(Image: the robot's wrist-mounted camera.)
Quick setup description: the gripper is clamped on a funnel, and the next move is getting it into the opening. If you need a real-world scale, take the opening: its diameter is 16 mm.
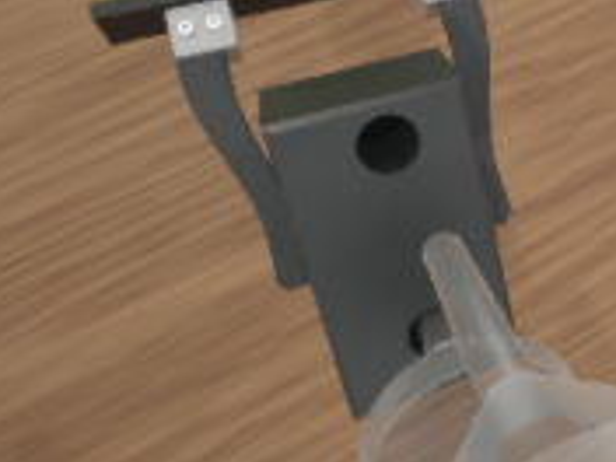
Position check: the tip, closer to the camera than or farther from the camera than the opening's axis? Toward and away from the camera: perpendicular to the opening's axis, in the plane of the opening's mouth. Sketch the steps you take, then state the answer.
Tip at x=442, y=249, opening at x=388, y=144
Gap along the axis ≈ 66.3 mm
Pushed straight in, it lands at x=385, y=126
Its miss has a component of 18.0 px closer to the camera
Scale that way ≈ 3.76 px/mm
Offset = 18.0 / 3.76 = 4.8 mm
Answer: closer
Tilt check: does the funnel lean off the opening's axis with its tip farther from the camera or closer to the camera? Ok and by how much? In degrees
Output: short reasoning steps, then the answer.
Tip at x=442, y=249
30 mm back along its center line: x=495, y=360
If it were straight, that would be at x=486, y=345
The difference has a component of 18.3 px farther from the camera
At about 5.59 px/mm, that's 18.3 / 5.59 = 3.3 mm
Its tail end leans asin(3.3 / 30) = 6° that way, so its tip points closer to the camera
Answer: closer, 6 degrees
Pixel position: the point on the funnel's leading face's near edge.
x=435, y=234
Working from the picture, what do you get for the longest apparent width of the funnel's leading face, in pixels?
41 px
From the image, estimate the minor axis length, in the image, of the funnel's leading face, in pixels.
32 px
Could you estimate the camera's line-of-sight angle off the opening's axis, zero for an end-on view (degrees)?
22 degrees
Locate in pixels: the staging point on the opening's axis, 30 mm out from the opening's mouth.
x=410, y=192
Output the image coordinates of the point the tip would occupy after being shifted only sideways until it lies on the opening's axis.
x=446, y=273
